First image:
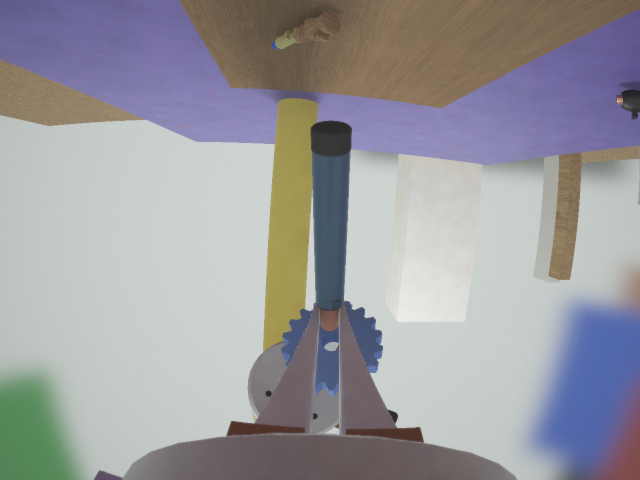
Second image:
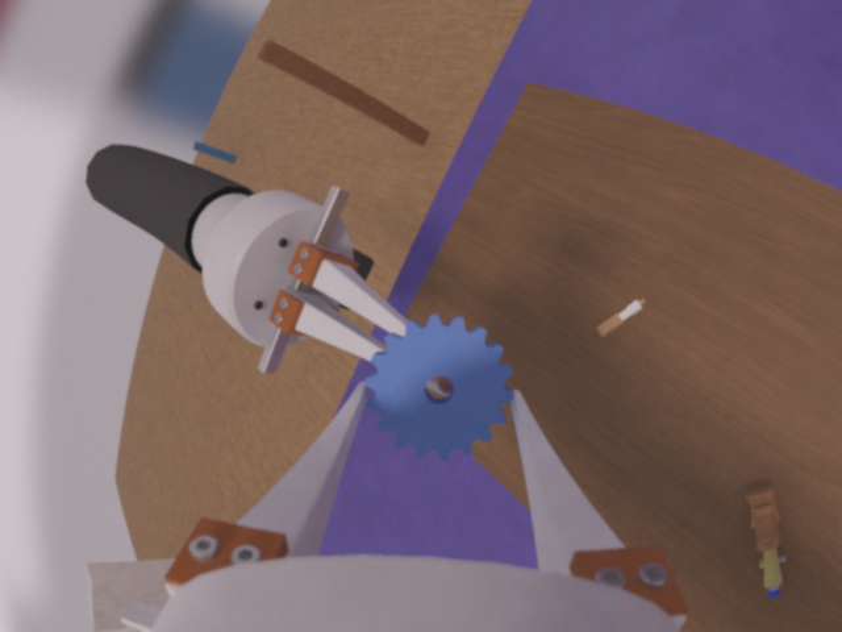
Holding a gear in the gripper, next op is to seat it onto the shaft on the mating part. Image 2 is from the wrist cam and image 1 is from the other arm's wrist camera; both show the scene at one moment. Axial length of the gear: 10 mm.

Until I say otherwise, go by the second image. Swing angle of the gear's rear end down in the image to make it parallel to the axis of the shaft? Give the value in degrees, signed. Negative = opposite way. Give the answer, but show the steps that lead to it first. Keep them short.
Leading end at (439, 384)
10 mm back along its center line: (439, 390)
If it were straight, that would be at (434, 389)
The difference has a component of 0.2 px down in the image
At about 2.95 px/mm, that's 0.2 / 2.95 = 0.1 mm
Its rear end leans asin(0.1 / 10) = 1° that way, so its leading end points up in the image
Answer: -1
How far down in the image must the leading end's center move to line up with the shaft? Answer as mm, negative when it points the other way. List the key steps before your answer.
Leading end at (439, 384), shaft at (446, 383)
Gap along the axis ≈ 11.3 mm
Pushed straight on, it lands at (445, 379)
Its miss has a component of 4.2 px up in the image
Scale that way ≈ 2.61 px/mm
Offset = 4.2 / 2.61 = 1.6 mm
Answer: 1.6
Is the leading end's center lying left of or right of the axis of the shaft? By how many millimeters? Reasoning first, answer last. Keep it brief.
Leading end at (439, 384), shaft at (446, 383)
Gap along the axis ≈ 11.3 mm
Pushed straight on, it lands at (445, 379)
Its miss has a component of 1.3 px left
Scale that way ≈ 2.61 px/mm
Offset = 1.3 / 2.61 = 0.5 mm
Answer: Left, 0.5 mm
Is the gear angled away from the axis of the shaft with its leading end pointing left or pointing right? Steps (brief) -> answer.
Leading end at (439, 384)
10 mm back along its center line: (439, 390)
If it were straight, that would be at (434, 389)
The difference has a component of 5.4 px right
At about 2.96 px/mm, that's 5.4 / 2.96 = 1.8 mm
Its rear end leans asin(1.8 / 10) = 10° that way, so its leading end points left
Answer: Left
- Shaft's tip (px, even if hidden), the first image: (329, 325)
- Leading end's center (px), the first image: (331, 342)
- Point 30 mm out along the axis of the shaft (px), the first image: (329, 360)
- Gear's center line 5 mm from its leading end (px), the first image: (332, 346)
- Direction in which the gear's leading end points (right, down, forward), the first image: [-0.08, -0.70, -0.71]
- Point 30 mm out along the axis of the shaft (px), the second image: (429, 400)
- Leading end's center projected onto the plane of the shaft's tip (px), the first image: (332, 327)
